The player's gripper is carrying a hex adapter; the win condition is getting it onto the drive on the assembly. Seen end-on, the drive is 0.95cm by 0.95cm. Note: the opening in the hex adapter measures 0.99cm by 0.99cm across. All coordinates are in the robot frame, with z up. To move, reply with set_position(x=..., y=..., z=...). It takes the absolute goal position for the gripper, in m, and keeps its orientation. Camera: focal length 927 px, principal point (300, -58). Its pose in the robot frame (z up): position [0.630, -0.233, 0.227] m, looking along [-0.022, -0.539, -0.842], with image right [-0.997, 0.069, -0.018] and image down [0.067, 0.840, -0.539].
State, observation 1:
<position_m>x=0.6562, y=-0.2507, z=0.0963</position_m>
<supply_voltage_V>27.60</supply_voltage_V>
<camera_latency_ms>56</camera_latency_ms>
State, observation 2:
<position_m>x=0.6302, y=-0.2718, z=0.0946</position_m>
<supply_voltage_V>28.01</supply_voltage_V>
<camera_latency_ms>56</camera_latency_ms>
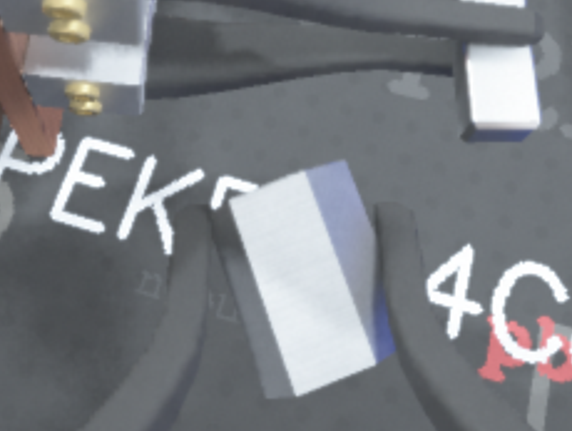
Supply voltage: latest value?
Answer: 28.01 V
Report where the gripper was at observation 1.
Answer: x=0.6562, y=-0.2507, z=0.0963
